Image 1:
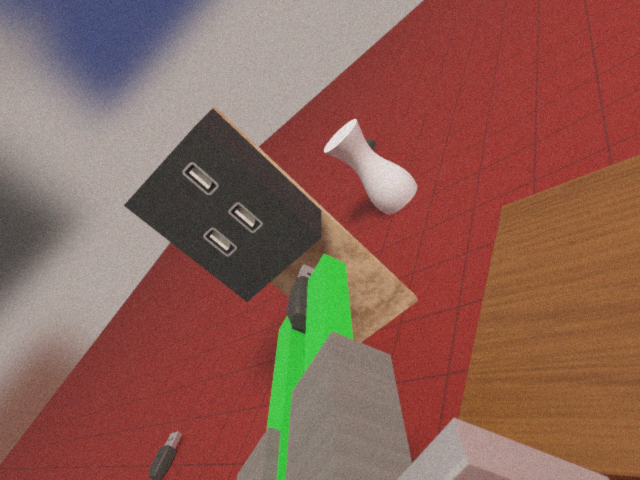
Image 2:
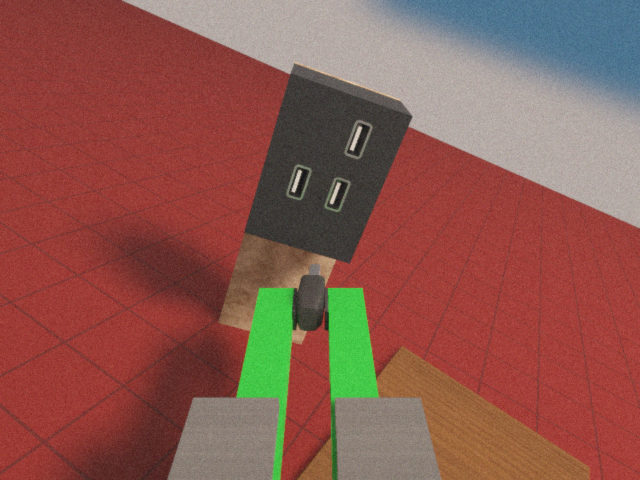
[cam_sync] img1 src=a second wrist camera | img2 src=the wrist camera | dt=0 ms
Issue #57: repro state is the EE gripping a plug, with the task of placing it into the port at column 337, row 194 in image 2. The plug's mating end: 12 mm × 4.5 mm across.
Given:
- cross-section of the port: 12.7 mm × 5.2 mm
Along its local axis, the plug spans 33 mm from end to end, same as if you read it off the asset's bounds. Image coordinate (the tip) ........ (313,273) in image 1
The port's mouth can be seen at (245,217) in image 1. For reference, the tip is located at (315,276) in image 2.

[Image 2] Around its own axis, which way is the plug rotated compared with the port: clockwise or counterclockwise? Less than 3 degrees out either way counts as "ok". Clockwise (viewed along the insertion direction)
counterclockwise
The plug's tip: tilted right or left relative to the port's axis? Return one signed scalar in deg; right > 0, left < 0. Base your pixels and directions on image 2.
4
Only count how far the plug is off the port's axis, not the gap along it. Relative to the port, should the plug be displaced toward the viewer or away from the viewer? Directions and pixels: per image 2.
Toward the viewer
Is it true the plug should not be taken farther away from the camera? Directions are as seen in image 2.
Yes
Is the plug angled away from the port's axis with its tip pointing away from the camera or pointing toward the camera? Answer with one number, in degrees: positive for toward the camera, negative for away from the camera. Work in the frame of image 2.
-3
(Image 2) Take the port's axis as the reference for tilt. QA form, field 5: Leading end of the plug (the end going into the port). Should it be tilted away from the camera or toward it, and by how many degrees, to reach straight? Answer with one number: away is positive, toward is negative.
-3°
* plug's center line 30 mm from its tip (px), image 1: (306,317)
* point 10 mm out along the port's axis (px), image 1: (242,228)
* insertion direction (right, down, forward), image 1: [0.00, -0.46, 0.89]
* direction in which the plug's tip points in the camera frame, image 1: [0.09, -0.50, 0.86]
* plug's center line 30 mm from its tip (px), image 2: (308,314)
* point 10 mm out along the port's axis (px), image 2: (338,204)
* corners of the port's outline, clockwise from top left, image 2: (336,178), (348,182), (338,210), (326,206)
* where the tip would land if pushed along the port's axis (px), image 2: (315,271)
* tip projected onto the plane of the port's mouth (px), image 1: (313,268)
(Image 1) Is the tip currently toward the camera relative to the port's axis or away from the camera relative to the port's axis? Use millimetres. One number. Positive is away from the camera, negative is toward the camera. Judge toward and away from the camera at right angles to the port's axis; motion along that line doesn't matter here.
19.1
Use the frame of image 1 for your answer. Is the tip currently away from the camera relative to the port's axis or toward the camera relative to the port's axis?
away
